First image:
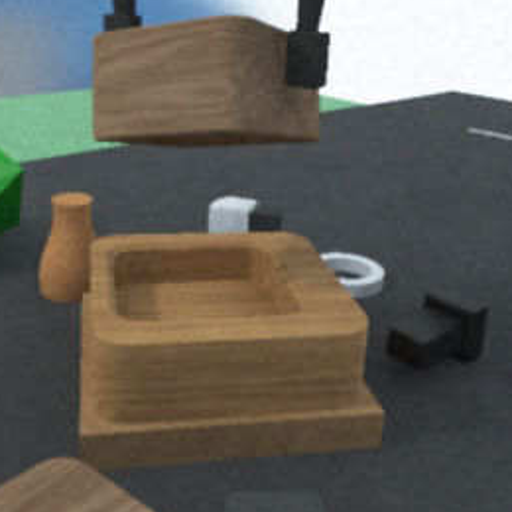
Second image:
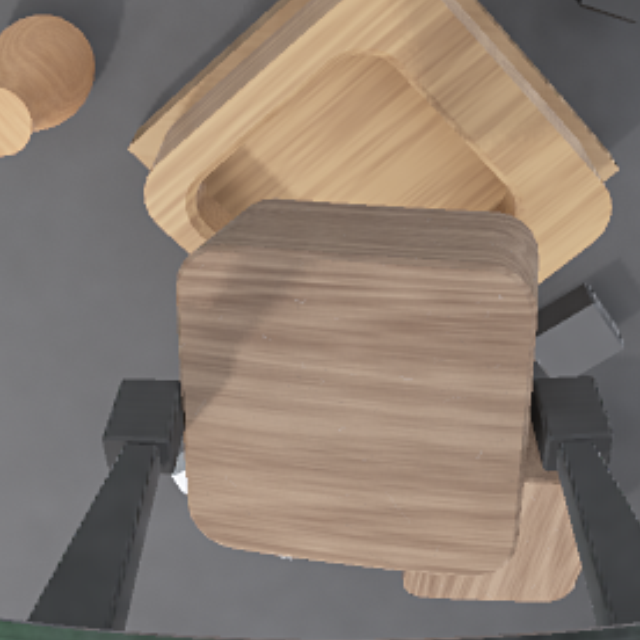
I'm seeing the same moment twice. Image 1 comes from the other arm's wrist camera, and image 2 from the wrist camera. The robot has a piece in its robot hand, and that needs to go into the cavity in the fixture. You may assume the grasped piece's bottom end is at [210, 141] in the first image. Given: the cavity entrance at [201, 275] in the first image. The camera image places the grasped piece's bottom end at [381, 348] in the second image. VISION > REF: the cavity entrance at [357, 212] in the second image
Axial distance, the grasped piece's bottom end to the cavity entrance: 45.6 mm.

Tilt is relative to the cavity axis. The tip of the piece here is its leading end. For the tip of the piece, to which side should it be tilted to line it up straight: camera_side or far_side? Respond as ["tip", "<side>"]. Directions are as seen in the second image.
["tip", "camera_side"]
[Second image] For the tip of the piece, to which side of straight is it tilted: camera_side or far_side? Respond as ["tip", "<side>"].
["tip", "far_side"]
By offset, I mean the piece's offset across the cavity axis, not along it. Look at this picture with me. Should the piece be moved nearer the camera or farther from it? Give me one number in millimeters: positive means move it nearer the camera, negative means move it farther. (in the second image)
+3.8 mm
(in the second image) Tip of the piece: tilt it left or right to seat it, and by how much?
Left by 11°
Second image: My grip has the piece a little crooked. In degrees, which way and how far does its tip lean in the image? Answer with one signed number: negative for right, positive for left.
-11°
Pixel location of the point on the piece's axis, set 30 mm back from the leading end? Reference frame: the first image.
[209, 41]
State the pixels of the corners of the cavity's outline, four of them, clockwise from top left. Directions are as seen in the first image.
[111, 245], [265, 241], [307, 311], [117, 319]
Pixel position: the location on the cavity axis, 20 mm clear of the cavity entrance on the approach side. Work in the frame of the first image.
[203, 216]
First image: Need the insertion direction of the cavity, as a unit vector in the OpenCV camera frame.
[-0.05, 0.96, 0.28]
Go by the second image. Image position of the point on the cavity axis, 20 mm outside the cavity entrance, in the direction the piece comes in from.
[358, 258]
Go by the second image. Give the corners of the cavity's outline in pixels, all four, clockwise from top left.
[178, 203], [367, 40], [533, 217], [349, 357]
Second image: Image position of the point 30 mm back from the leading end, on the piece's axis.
[348, 424]
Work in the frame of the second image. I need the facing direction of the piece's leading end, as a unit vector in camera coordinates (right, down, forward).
[0.16, -0.12, 0.98]
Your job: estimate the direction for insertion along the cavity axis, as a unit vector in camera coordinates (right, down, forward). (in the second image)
[-0.04, -0.34, 0.94]
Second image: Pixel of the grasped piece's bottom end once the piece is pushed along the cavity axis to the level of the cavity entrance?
[373, 226]
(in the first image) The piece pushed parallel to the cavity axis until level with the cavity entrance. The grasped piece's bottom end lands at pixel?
[204, 281]
